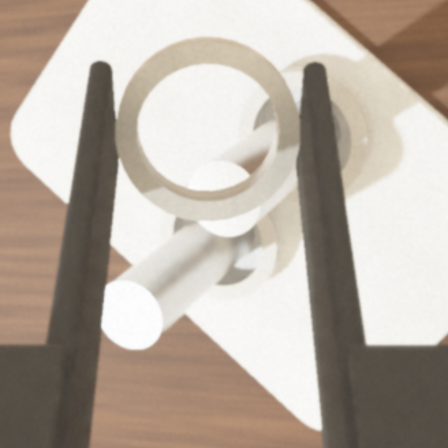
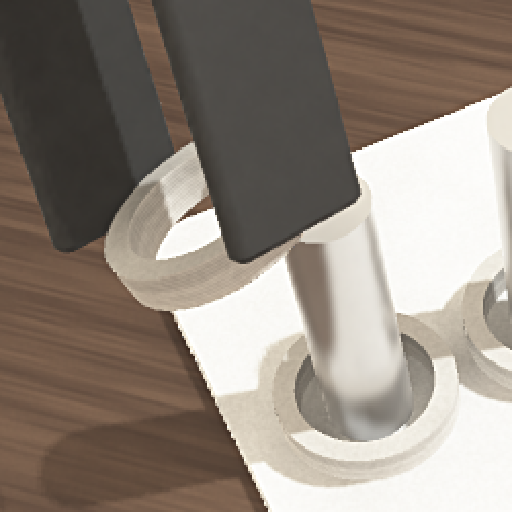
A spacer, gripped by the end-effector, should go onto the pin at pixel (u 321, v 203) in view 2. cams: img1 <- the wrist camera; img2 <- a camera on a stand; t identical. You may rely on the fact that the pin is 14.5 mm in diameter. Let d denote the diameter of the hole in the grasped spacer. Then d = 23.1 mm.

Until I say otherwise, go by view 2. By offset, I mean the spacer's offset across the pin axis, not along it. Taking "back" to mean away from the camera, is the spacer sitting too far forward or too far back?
too far forward

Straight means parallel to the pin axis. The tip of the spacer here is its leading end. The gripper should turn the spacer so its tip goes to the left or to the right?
So the tip goes to the left.

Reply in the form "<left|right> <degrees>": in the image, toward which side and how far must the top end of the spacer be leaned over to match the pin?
right 18

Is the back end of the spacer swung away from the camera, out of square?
Yes

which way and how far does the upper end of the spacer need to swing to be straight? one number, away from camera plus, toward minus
-18°

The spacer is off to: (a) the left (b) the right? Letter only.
a

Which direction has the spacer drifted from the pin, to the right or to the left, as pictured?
It has drifted to the left.
